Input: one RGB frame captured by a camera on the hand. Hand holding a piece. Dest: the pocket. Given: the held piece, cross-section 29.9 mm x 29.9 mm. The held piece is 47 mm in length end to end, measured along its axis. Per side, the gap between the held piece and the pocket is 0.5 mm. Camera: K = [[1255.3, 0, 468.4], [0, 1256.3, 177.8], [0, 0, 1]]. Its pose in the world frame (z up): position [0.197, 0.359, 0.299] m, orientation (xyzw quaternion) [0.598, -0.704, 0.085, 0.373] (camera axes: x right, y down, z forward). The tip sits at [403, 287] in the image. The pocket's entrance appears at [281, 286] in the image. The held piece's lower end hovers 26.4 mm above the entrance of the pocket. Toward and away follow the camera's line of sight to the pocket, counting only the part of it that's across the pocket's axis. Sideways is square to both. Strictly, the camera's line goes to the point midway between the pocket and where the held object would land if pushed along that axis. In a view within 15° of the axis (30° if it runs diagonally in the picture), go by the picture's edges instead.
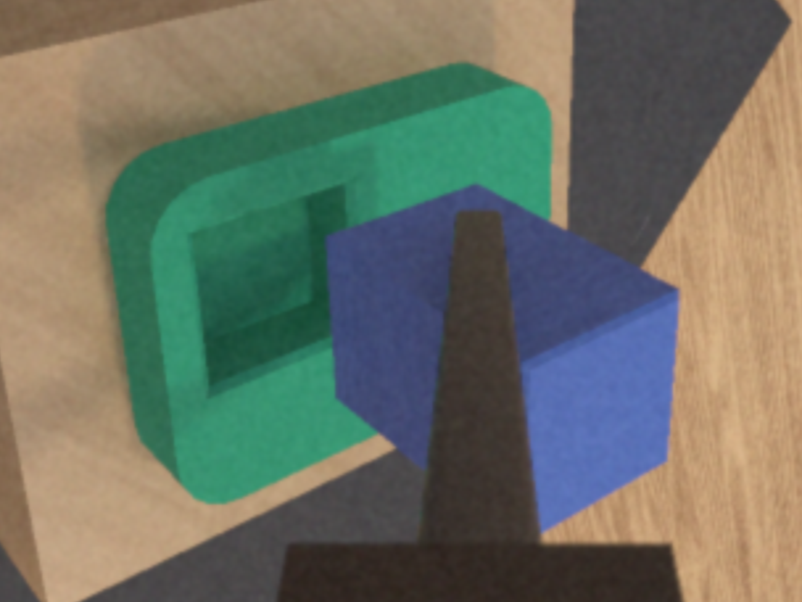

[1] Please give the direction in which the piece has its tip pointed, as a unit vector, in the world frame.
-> [0.00, 0.00, -1.00]
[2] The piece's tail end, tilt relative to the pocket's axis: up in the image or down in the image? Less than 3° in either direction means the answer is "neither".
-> neither
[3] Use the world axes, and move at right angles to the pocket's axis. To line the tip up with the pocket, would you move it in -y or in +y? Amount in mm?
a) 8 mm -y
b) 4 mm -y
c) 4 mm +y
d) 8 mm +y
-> d
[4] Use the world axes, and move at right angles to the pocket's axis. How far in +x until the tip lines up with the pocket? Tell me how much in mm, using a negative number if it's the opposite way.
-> -9
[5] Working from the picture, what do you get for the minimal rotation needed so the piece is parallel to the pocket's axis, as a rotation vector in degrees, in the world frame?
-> [0, 0, 0]
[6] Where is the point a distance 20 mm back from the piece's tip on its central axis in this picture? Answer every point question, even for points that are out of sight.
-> [480, 337]
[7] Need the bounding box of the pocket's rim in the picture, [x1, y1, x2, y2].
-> [195, 185, 356, 389]
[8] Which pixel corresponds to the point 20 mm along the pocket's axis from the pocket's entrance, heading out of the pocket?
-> [343, 332]
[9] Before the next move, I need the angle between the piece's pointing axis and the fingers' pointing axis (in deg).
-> 39
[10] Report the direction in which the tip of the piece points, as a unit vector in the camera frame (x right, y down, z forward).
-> [-0.63, -0.33, 0.71]
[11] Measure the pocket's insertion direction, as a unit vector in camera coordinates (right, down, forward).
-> [-0.63, -0.33, 0.71]
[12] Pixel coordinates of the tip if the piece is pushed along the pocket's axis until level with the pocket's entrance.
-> [317, 230]
